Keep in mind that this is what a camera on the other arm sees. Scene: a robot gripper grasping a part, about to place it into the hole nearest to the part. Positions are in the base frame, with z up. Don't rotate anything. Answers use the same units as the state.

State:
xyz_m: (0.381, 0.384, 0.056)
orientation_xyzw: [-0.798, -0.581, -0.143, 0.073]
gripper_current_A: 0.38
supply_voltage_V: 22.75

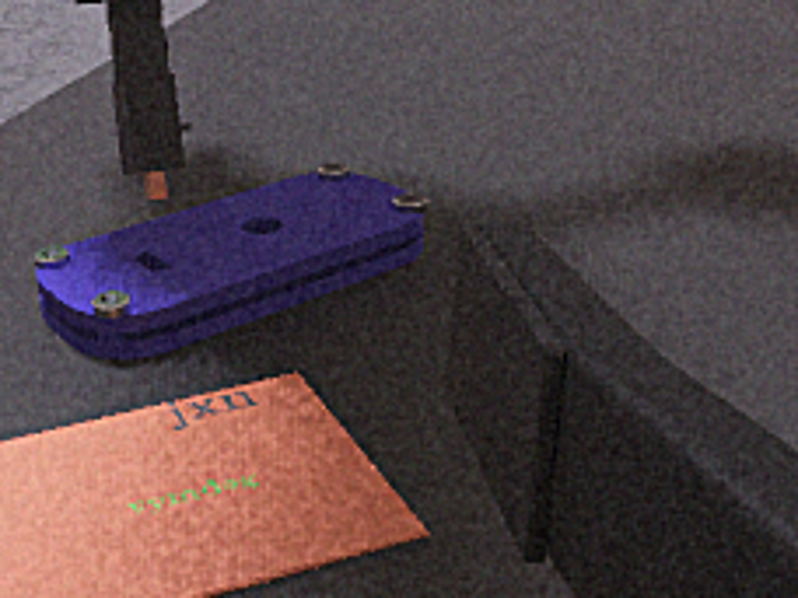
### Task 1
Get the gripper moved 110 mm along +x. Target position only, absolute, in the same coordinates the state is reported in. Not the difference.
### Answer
(0.491, 0.384, 0.056)
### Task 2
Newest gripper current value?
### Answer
0.38 A
